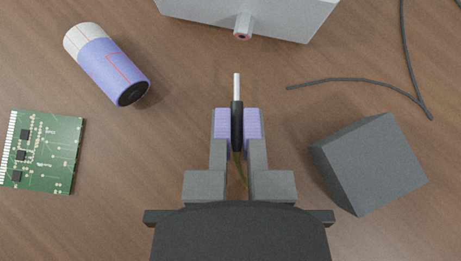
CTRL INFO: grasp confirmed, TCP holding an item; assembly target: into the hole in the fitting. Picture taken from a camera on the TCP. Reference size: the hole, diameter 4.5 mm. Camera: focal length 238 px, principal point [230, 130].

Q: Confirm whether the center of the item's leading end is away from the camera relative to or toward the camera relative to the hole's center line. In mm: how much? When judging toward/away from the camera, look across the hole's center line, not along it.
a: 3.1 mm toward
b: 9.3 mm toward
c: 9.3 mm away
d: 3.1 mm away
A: c

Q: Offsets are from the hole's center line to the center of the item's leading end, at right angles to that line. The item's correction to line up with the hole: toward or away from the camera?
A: Toward

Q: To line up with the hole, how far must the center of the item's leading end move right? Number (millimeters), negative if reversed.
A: -1.6

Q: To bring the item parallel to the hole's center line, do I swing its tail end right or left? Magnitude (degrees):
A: left, 12°

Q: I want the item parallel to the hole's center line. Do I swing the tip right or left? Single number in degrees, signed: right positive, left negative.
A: 12
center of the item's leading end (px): [236, 73]
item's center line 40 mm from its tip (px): [236, 137]
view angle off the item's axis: 73°
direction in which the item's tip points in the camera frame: [0.00, -1.00, 0.07]
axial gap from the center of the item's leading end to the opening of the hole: 19.4 mm
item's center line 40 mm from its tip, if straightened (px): [223, 135]
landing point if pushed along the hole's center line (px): [243, 43]
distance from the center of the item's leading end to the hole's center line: 9.4 mm
